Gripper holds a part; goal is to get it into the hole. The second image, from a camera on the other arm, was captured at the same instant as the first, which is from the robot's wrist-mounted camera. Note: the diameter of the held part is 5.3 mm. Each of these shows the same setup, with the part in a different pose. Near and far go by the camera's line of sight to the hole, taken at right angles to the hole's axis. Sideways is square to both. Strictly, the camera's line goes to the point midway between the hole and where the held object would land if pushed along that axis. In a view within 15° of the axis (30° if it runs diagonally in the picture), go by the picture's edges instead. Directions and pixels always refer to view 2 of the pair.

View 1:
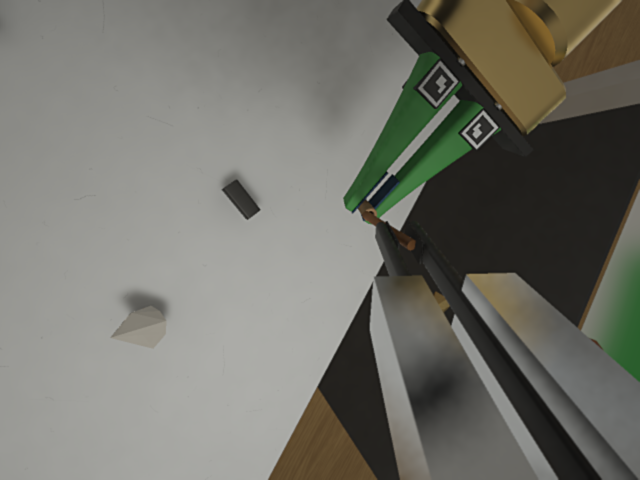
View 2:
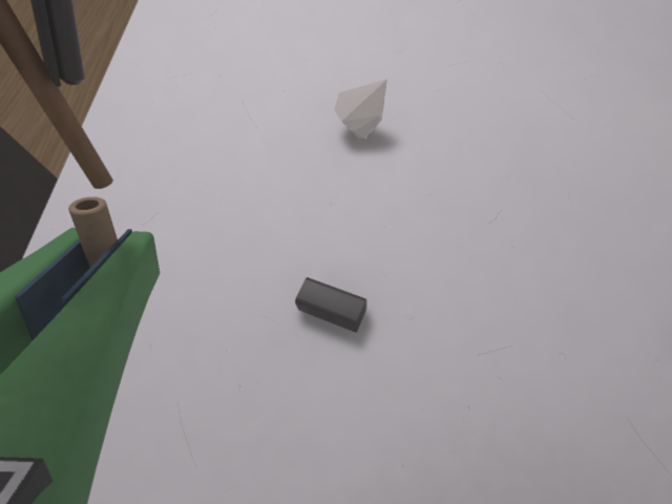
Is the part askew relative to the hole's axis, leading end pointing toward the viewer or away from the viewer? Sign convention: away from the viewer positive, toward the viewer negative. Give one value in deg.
3
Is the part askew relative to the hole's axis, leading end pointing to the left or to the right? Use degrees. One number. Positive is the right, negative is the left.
13
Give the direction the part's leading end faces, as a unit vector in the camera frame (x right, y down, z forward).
[0.09, 0.69, 0.72]

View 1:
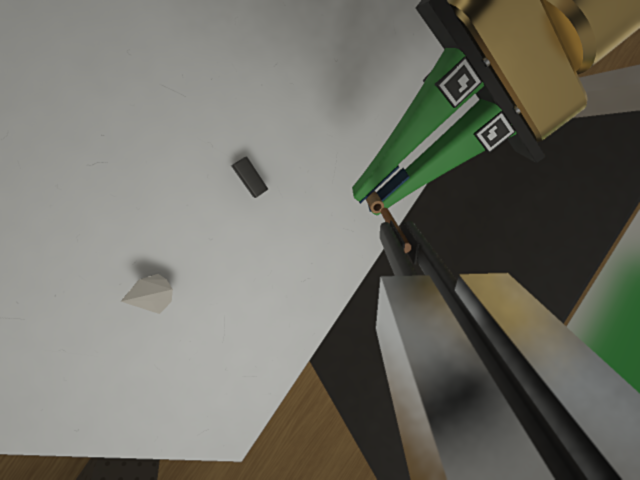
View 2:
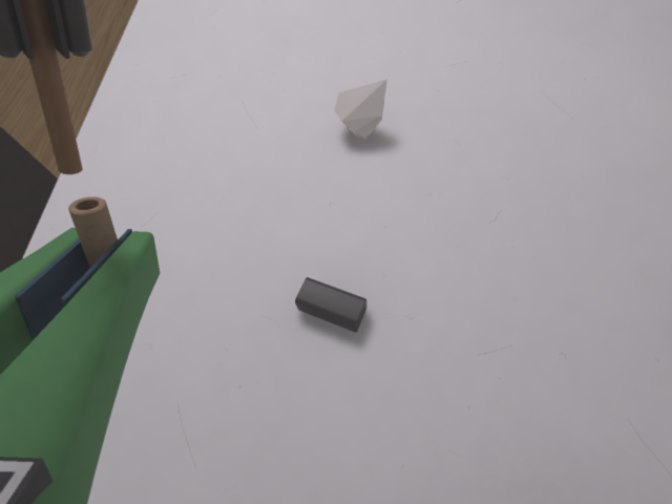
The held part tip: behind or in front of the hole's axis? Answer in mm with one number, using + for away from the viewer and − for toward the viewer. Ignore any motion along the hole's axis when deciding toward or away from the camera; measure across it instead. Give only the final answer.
-2.9
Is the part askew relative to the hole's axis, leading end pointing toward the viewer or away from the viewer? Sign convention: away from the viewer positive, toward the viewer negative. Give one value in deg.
4
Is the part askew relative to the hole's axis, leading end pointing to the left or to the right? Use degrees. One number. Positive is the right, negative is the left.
-4
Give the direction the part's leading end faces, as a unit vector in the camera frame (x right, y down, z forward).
[-0.17, 0.78, 0.60]
